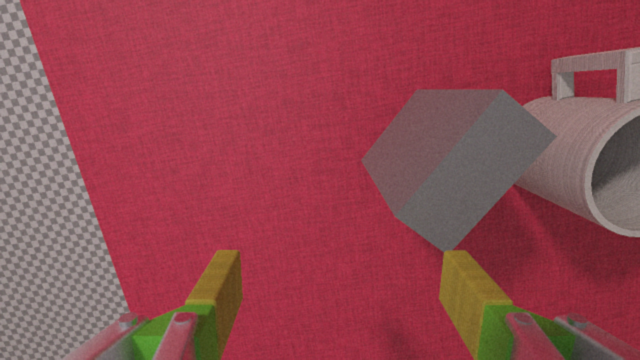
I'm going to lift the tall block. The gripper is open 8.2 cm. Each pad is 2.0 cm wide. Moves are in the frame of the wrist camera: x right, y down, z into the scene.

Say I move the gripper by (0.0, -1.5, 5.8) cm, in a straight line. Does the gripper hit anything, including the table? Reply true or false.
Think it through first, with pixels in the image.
Path of the gripper's tip: (341, 275) to (334, 221)
Height above the table: 14.6 cm to 8.6 cm
After 1.9 cm, a finger hits the tall block at (448, 233).
Answer: true

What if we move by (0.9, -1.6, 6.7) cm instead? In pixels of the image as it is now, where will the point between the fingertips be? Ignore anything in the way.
(350, 218)

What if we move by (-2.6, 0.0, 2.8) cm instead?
(285, 259)
